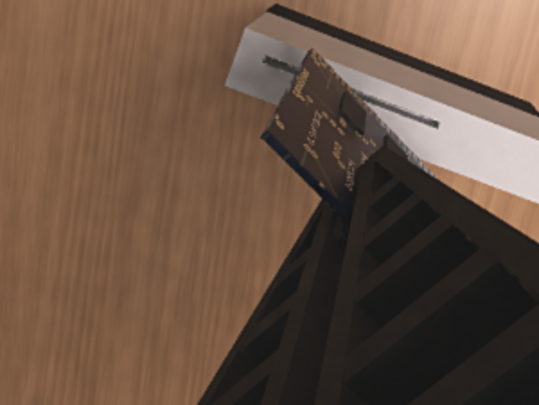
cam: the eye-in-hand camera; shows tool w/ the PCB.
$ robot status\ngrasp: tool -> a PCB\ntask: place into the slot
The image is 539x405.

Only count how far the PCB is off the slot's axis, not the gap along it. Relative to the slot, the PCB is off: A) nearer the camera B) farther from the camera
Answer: B
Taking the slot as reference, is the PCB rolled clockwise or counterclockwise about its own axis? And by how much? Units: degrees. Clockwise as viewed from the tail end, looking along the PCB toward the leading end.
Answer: 26° clockwise
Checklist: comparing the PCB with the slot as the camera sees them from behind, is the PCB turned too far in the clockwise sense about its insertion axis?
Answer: Yes
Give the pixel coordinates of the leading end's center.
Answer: [381, 123]
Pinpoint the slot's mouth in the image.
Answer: [352, 93]
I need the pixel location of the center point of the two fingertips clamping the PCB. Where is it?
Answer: [384, 203]
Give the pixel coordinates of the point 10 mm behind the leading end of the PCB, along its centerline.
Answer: [381, 138]
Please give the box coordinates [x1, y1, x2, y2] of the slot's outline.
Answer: [263, 56, 439, 128]
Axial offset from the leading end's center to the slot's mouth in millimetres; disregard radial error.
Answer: 18.1 mm
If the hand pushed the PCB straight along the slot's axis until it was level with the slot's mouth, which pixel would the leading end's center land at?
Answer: [381, 103]
